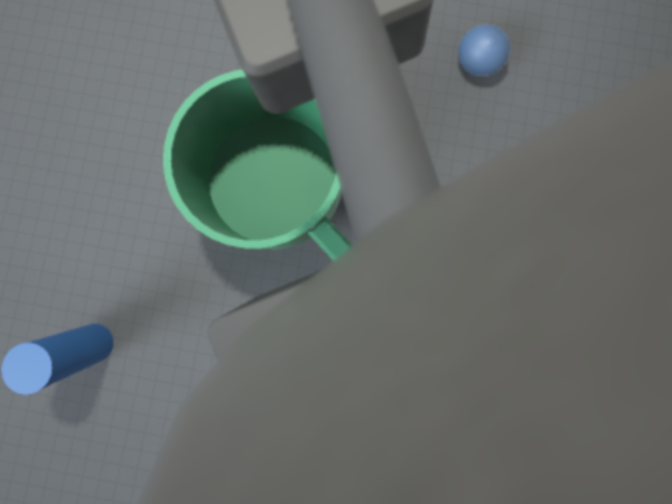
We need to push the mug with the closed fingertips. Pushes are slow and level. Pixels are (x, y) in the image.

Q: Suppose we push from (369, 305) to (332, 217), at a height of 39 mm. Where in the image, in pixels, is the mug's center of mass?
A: (274, 179)

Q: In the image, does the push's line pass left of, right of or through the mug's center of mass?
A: Right of it

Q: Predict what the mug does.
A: It slides, and turns counterclockwise by about 10° (seen from above).
